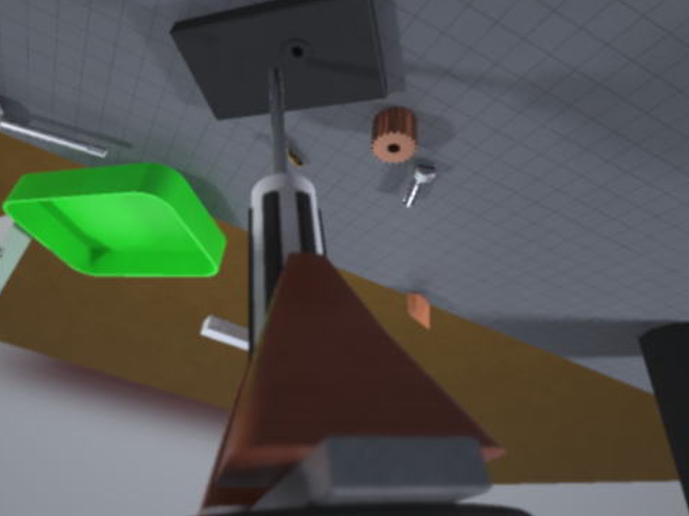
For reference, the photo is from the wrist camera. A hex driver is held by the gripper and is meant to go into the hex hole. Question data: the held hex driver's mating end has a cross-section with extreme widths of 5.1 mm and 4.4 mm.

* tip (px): [275, 72]
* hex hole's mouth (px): [297, 52]
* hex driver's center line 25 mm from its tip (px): [277, 113]
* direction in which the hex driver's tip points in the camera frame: [-0.04, -0.76, 0.65]
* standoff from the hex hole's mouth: 11.0 mm
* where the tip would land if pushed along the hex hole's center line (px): [279, 56]
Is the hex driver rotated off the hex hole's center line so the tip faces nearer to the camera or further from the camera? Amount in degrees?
further, 6.0 degrees
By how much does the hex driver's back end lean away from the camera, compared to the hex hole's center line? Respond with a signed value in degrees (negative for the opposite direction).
-6.0
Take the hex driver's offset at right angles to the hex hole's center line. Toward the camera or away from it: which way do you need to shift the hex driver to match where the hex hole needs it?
Toward
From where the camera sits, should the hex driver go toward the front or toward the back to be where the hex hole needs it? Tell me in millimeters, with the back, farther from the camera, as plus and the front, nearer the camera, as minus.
-4.1 mm
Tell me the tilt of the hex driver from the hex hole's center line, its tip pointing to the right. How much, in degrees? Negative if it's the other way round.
-11.6
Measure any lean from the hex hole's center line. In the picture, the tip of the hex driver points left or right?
left
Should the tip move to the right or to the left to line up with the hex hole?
right
